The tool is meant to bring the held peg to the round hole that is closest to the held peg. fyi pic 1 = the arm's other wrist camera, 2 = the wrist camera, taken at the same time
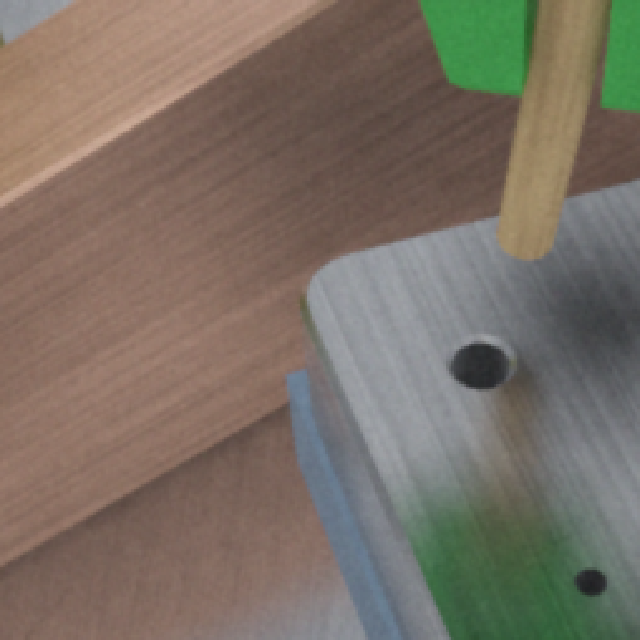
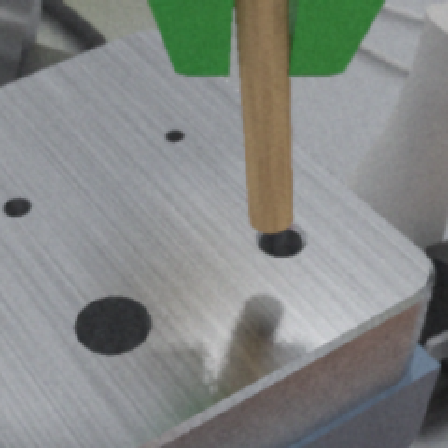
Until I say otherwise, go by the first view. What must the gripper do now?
Tilt the held peg's back end 4° left and 5° farther from the camera, pivoting on its tip. Move the held peg 0.003 m left and 0.006 m closer to the camera. Then push it straight in.
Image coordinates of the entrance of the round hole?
[481, 361]
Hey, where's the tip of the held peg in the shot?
[524, 239]
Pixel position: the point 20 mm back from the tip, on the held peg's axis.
[564, 53]
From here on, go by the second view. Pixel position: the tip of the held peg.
[271, 221]
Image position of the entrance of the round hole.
[281, 239]
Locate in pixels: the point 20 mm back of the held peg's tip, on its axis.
[263, 53]
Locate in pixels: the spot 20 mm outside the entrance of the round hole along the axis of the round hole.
[292, 100]
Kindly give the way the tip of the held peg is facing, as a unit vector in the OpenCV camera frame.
[0.12, 0.61, 0.79]
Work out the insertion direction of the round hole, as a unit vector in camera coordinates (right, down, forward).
[0.04, 0.55, 0.83]
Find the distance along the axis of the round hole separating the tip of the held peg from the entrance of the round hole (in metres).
0.009 m
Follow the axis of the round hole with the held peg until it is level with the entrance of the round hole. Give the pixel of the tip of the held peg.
[267, 278]
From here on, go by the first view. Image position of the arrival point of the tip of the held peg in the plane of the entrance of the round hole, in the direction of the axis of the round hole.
[517, 311]
